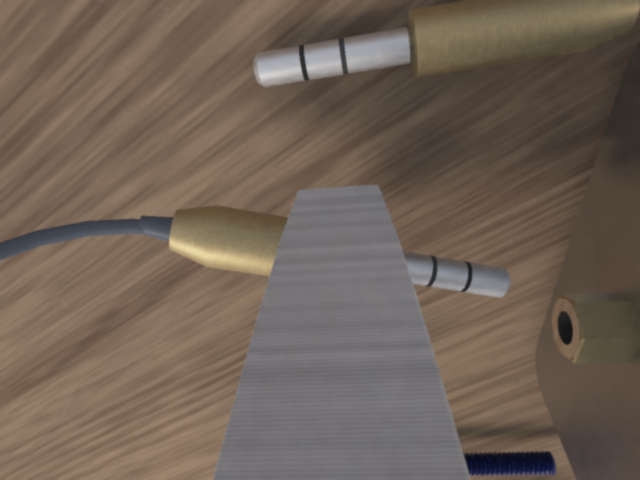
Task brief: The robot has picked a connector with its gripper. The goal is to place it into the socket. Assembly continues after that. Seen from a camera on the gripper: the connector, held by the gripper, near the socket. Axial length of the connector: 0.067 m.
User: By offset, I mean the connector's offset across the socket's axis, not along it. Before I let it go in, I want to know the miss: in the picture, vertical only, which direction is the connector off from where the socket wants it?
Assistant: Up
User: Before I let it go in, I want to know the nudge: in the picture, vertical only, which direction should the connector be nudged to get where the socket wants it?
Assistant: Down
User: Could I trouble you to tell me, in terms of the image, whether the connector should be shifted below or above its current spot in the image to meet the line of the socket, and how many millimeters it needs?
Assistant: Below, 9.4 mm
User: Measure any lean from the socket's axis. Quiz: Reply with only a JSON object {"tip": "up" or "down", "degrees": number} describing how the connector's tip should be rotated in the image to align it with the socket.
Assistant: {"tip": "up", "degrees": 9}
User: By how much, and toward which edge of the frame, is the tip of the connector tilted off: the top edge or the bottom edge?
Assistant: 9° toward the bottom edge
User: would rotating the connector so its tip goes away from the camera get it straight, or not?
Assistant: no
